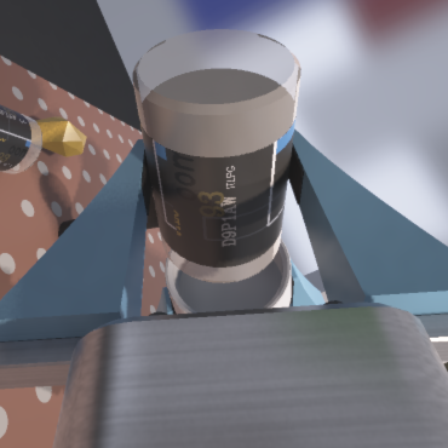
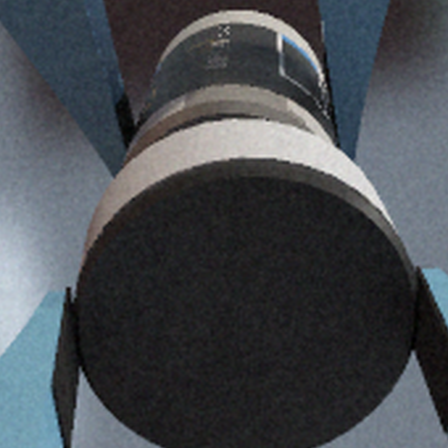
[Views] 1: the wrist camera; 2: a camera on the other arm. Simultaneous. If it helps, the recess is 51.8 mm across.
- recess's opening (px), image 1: (226, 263)
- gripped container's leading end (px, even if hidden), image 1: (220, 232)
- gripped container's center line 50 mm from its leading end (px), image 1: (217, 142)
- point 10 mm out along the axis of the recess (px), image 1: (224, 250)
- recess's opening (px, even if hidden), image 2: (238, 267)
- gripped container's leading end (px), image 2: (229, 217)
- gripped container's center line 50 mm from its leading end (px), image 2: (235, 135)
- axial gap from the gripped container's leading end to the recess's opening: 23.1 mm
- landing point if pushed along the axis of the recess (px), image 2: (236, 267)
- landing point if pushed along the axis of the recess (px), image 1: (225, 263)
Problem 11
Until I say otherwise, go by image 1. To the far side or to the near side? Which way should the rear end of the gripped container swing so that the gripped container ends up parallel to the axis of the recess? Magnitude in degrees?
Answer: far side, 1°
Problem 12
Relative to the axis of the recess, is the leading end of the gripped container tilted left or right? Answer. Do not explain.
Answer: left
